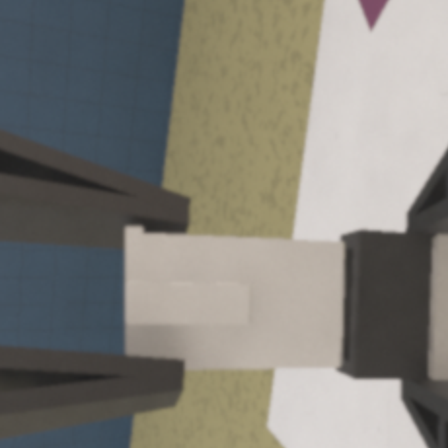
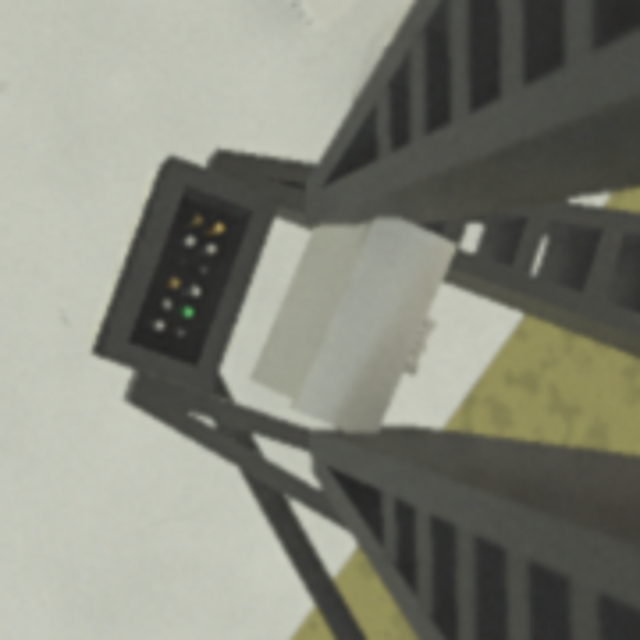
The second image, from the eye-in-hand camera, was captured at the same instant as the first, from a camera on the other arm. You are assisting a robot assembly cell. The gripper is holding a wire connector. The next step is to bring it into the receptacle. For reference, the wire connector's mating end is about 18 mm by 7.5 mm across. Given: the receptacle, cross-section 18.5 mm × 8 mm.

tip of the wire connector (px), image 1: (337,303)
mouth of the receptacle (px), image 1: (345,303)
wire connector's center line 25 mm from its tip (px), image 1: (157,300)
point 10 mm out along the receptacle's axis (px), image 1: (285,301)
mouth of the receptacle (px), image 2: (191,276)
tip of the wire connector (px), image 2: (311,316)
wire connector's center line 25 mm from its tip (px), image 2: (366,324)
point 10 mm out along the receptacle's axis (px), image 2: (203,274)
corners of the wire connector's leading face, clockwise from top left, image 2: (312,227), (373,255), (310,405), (248,379)
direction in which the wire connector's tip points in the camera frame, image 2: [-0.23, -0.06, 0.97]
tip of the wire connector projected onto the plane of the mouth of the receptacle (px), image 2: (303,316)
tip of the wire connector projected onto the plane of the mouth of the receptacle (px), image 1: (366,304)

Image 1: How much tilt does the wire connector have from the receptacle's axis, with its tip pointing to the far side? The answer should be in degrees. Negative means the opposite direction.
0.0

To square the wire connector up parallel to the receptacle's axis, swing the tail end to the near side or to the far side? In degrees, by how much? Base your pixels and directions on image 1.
0.0°

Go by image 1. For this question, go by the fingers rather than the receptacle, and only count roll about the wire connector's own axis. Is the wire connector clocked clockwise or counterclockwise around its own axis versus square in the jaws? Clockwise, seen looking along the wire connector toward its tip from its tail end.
clockwise

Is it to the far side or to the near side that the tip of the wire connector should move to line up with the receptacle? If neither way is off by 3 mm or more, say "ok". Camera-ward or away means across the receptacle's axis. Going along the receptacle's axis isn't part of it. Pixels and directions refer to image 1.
far side

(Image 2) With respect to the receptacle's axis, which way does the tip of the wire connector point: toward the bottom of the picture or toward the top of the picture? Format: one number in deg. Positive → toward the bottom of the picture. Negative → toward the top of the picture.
-1.1
